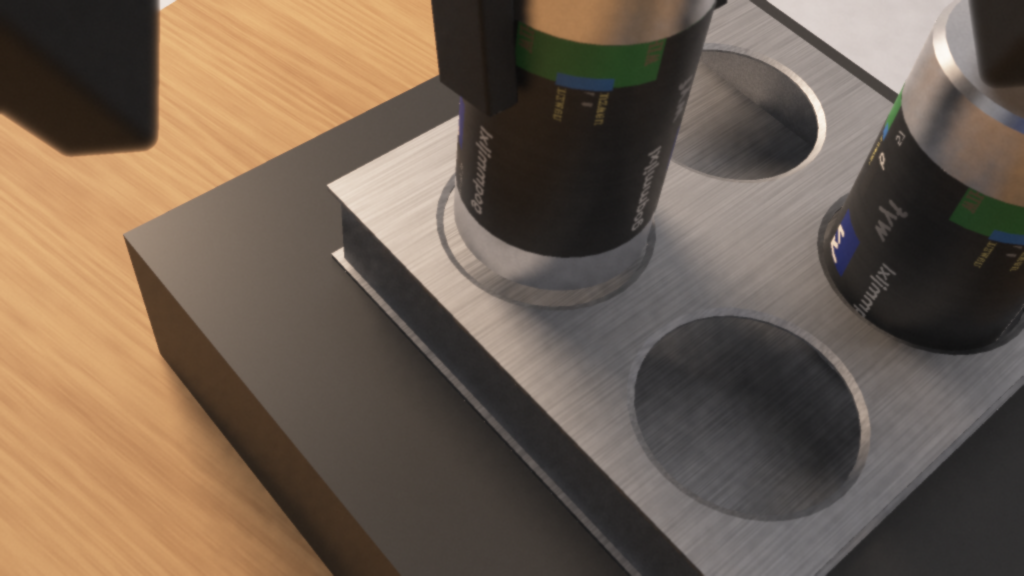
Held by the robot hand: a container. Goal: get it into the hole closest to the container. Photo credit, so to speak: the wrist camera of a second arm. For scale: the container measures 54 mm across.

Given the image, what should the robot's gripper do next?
It's lined up and straight, so push it straight in.
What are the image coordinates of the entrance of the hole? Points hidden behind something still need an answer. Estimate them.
(546, 220)
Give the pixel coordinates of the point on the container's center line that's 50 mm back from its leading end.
(574, 80)
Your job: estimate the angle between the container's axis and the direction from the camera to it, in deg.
40.9°
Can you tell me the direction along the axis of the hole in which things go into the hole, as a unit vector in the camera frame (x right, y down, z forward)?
[-0.09, 0.60, 0.80]
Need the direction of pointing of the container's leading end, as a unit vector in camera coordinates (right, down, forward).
[-0.08, 0.59, 0.80]
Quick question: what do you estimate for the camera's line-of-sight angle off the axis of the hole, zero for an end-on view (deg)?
41.0°
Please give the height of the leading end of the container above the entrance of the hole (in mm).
1 mm
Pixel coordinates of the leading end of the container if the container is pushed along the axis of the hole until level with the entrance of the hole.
(550, 219)
